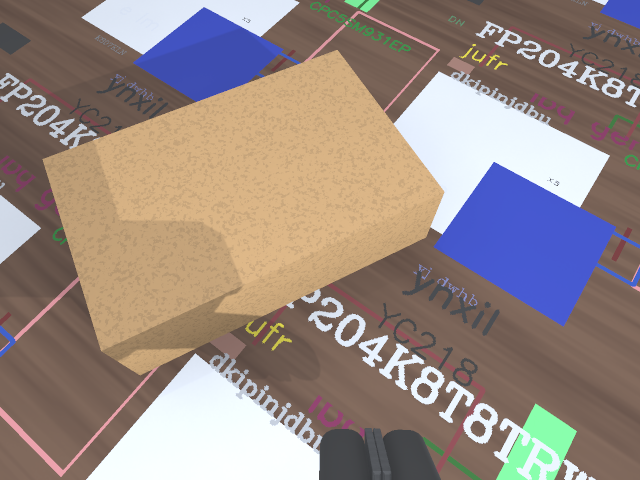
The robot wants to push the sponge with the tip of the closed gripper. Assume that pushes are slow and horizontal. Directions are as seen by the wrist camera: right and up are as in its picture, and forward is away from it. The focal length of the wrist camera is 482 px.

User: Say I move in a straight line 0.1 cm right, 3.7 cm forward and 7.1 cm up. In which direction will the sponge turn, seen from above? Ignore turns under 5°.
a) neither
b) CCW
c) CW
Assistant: b

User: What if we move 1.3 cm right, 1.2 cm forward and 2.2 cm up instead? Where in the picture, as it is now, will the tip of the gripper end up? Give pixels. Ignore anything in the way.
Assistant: (413, 349)

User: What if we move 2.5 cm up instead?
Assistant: (372, 348)
